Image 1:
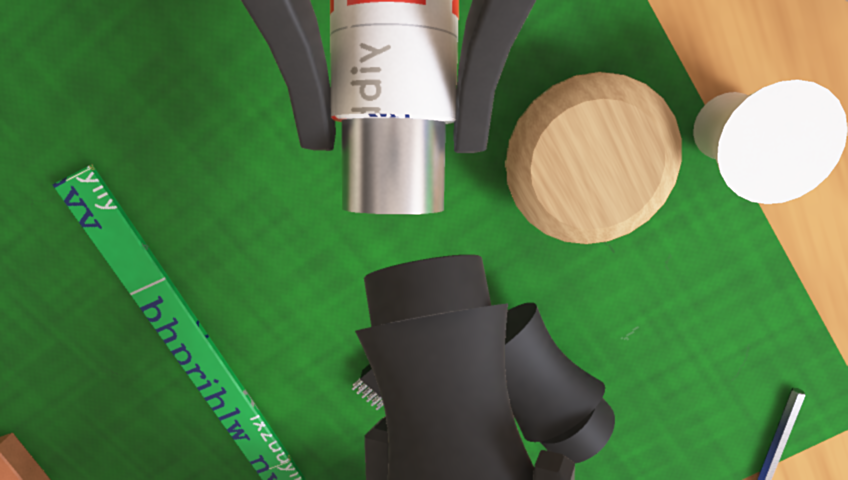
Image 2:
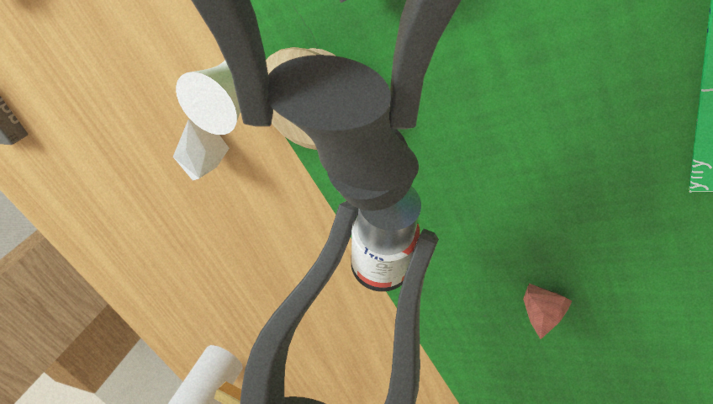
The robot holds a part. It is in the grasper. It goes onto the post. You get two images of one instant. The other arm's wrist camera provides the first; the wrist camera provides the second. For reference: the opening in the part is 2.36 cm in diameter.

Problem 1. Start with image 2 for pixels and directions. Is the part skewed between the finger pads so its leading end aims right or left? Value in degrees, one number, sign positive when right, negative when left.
17.4

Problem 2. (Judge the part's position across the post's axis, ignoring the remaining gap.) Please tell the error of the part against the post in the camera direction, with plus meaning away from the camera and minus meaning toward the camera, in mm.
+2.8 mm

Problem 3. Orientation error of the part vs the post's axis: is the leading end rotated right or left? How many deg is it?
15.8° right

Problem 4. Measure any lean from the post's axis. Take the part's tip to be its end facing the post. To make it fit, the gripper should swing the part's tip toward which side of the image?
Left

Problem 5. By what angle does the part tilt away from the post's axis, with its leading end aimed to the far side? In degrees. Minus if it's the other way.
14.8

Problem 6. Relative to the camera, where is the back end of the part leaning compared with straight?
Toward the camera

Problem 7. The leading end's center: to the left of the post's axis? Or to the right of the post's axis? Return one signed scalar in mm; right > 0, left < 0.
-6.5

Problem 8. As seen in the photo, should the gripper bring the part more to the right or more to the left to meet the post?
It should bring it more to the right.
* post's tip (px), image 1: [393, 209]
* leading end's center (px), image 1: [422, 267]
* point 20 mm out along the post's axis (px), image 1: [392, 294]
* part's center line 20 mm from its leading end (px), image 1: [437, 353]
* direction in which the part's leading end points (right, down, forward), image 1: [-0.17, -0.97, 0.18]
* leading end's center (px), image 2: [375, 173]
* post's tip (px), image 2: [390, 203]
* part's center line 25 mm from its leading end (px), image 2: [355, 140]
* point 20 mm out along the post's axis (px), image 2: [394, 170]
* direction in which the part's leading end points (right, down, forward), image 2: [0.28, 0.33, 0.90]
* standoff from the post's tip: 13.8 mm
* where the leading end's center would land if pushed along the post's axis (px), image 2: [373, 195]
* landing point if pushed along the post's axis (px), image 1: [423, 209]

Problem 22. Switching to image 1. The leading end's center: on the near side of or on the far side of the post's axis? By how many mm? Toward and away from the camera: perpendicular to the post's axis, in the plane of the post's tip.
0.5 mm to the far side

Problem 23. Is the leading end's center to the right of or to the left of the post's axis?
right

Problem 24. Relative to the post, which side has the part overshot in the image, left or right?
Right
